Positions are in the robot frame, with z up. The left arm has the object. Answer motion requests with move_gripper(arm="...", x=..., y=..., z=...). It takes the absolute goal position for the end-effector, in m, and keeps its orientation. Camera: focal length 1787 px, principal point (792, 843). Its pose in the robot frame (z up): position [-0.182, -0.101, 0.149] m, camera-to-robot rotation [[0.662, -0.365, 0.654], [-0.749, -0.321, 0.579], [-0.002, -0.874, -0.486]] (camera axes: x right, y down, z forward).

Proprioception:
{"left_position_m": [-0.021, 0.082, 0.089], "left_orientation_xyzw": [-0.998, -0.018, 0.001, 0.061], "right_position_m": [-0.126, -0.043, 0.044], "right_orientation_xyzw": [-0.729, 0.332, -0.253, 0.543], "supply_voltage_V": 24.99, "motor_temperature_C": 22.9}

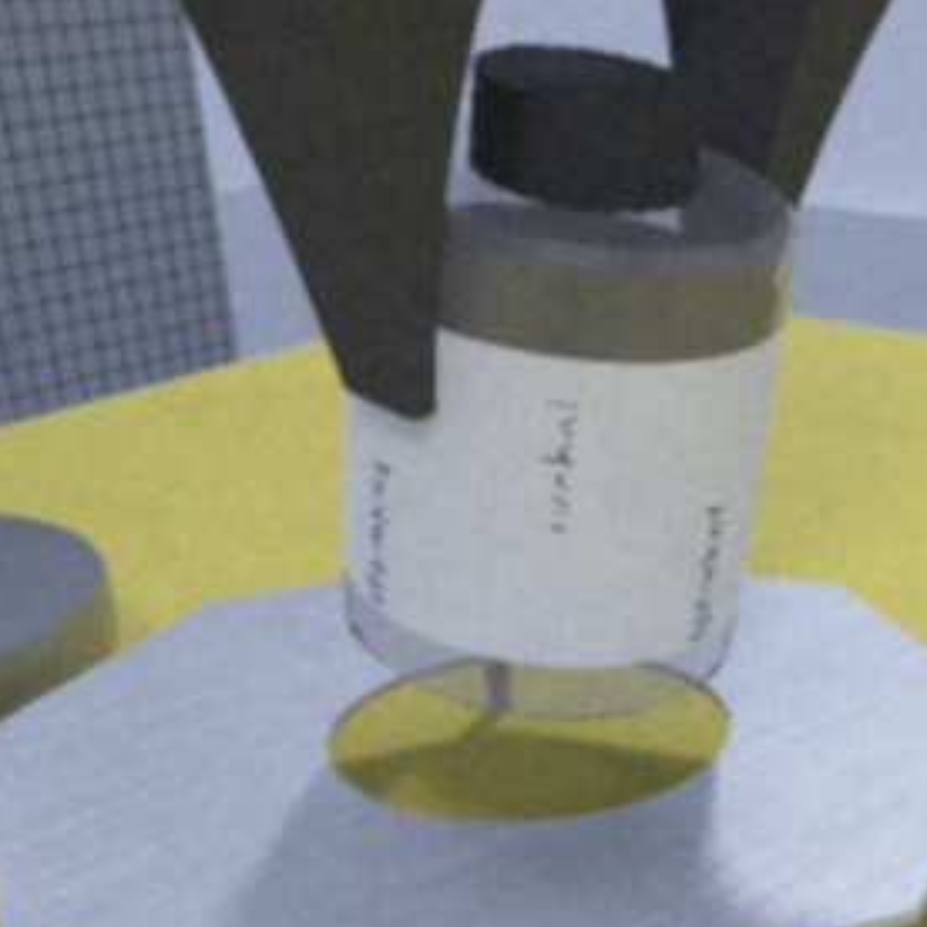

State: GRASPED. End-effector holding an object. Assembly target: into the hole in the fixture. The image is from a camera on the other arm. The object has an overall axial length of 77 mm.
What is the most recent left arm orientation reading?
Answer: [-0.998, -0.018, 0.001, 0.061]
